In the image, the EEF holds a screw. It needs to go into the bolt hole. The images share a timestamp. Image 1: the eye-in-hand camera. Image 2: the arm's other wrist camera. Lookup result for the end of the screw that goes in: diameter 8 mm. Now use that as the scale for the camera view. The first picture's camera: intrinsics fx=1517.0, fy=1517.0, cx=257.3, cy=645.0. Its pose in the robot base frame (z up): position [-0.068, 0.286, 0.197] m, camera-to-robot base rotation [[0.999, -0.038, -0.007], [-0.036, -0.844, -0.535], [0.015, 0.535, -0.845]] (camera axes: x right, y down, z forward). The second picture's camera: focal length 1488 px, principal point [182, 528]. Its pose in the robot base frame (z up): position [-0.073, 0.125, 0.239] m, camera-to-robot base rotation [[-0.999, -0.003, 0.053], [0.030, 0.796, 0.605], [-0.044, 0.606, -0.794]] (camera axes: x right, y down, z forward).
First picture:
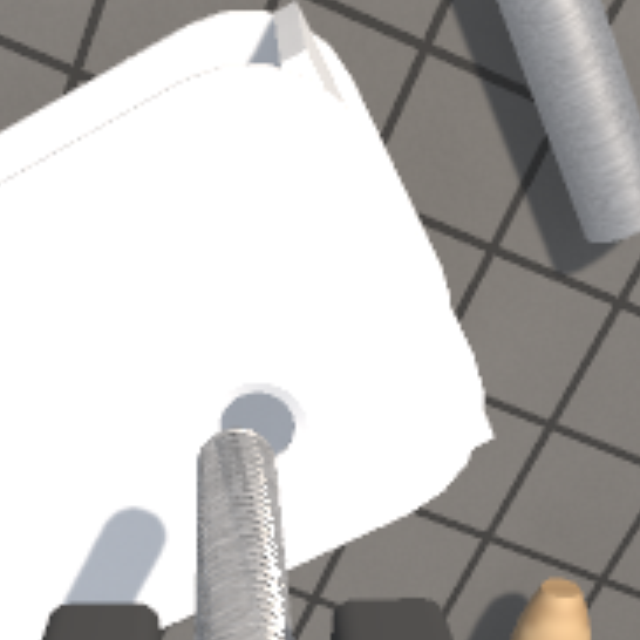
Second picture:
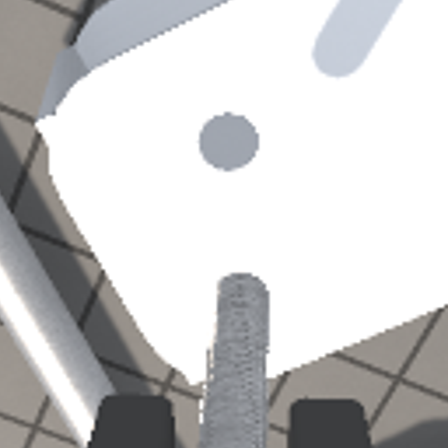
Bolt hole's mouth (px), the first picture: [257, 430]
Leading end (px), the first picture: [236, 462]
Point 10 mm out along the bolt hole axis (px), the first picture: [258, 467]
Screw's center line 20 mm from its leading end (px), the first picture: [240, 561]
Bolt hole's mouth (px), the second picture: [228, 144]
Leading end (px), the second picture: [241, 296]
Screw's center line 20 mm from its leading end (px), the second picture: [236, 374]
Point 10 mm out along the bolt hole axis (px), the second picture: [227, 172]
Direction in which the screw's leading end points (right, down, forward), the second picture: [0.06, -0.61, 0.79]
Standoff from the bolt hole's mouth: 28.4 mm
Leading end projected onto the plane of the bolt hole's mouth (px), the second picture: [243, 204]
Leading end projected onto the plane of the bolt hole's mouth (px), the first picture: [236, 355]

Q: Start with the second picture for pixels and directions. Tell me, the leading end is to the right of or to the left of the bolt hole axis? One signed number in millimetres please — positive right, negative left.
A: 2.5

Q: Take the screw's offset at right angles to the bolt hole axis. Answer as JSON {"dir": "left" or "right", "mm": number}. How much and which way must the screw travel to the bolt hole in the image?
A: {"dir": "left", "mm": 2.5}

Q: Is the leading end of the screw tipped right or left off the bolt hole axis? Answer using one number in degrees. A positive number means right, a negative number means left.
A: 1

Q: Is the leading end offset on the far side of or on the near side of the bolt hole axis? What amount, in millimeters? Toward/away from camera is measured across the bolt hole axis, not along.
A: 9.4 mm to the far side

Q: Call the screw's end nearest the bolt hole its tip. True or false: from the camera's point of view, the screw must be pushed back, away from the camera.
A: False

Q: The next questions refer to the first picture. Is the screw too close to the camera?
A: Yes.

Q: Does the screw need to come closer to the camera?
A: No.
